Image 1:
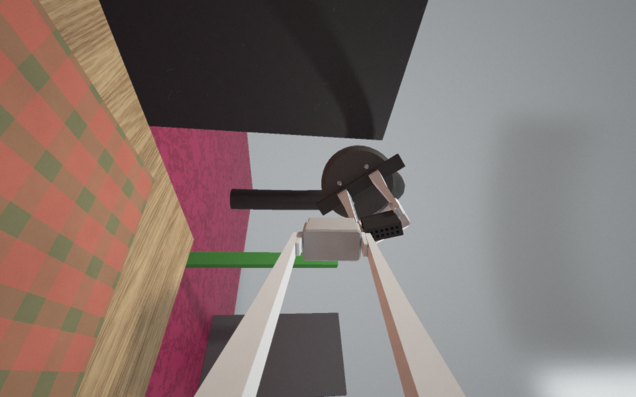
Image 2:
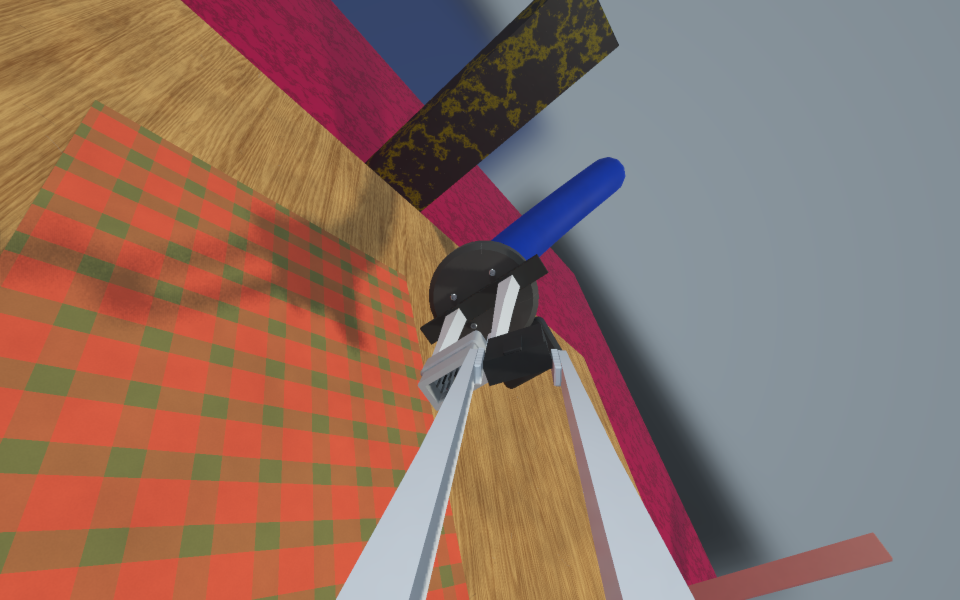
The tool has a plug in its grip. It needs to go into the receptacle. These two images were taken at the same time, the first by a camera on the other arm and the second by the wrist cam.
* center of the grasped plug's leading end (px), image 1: (384, 232)
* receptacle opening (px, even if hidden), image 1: (331, 229)
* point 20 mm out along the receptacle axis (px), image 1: (331, 218)
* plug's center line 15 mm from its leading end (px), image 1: (380, 223)
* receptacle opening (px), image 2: (453, 382)
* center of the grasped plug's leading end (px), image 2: (517, 340)
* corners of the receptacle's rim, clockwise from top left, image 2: (425, 386), (469, 360), (482, 378), (438, 403)
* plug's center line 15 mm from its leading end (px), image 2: (517, 355)
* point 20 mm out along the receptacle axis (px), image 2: (444, 407)
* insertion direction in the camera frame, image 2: [0.08, -0.26, 0.96]
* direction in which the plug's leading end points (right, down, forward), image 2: [0.08, -0.26, 0.96]
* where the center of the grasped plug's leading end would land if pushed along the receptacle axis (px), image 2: (517, 340)
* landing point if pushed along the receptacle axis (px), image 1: (384, 232)
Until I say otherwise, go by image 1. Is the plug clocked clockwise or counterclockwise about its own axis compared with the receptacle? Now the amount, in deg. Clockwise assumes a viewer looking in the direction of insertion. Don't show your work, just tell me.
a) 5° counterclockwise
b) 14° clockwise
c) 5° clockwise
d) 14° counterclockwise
b
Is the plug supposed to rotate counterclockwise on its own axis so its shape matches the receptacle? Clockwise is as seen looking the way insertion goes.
yes
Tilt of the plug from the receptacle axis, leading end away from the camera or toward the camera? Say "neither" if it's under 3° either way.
neither
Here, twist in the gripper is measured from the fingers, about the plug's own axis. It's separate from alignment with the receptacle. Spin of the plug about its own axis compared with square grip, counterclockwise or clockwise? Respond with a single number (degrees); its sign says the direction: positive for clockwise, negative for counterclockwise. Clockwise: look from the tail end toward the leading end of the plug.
-19
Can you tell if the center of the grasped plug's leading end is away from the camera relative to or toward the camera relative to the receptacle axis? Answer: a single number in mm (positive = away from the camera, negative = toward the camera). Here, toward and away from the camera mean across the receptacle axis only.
10.8
